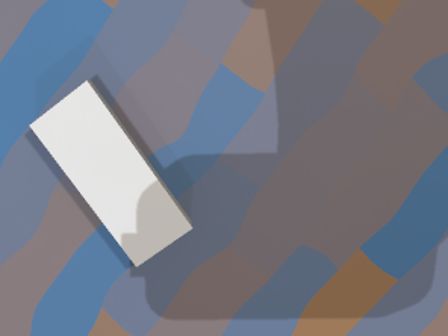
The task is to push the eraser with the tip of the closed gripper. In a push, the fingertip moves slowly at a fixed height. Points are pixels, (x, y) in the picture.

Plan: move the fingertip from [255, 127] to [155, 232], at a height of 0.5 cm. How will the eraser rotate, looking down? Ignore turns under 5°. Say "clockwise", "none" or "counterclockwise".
clockwise
